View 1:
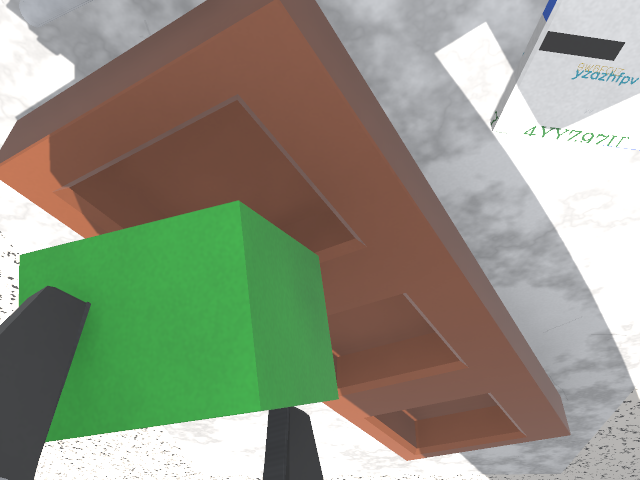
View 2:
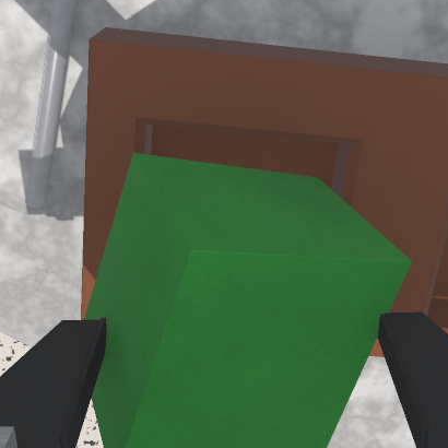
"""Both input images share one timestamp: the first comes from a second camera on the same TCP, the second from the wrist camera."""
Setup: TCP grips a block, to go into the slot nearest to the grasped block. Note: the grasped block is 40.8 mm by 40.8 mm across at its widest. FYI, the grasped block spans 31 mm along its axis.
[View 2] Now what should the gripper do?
Swing the block's back end 24° left and 5° toward the camera, pivoting on its leading end. Roll it 12° counterclockwise, as seen from its back end. Move the block 7.6 mm right and 2.2 mm away from the camera. Then guide it straight in.

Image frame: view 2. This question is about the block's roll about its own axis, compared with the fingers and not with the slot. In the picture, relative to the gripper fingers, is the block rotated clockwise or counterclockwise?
It's rotated clockwise.

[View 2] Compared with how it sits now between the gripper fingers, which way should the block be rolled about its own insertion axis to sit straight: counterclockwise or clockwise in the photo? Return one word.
counterclockwise

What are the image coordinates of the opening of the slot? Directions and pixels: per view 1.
(217, 220)

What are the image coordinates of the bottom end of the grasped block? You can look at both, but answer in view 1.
(188, 255)

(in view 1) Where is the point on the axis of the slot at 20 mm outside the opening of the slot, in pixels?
(203, 296)

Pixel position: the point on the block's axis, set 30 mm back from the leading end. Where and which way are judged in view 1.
(200, 415)

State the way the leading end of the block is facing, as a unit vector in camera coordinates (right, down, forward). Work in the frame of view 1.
[-0.14, -0.95, 0.28]

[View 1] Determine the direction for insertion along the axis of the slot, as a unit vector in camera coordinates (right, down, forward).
[0.02, -0.78, 0.63]

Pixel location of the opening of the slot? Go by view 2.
(238, 230)

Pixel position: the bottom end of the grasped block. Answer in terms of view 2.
(202, 256)

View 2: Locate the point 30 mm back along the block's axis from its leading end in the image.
(268, 363)

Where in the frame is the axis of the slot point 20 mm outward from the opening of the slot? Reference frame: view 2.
(239, 279)

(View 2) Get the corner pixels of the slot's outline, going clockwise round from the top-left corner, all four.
(144, 126), (353, 147), (322, 322), (133, 306)

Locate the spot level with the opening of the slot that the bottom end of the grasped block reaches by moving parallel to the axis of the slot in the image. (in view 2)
(205, 220)

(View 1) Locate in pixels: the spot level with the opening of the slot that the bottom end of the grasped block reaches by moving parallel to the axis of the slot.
(201, 197)

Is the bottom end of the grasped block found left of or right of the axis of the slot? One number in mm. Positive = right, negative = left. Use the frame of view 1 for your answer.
-4.4

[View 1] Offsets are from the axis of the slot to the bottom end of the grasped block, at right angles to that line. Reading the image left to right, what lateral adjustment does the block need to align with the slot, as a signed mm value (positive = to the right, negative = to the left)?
+4.4 mm
